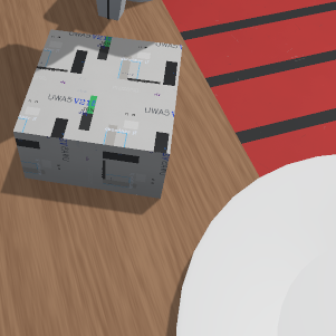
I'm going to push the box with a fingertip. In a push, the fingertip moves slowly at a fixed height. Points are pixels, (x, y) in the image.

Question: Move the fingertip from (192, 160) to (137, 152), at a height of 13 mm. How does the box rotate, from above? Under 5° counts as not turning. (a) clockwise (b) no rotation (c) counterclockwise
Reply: a
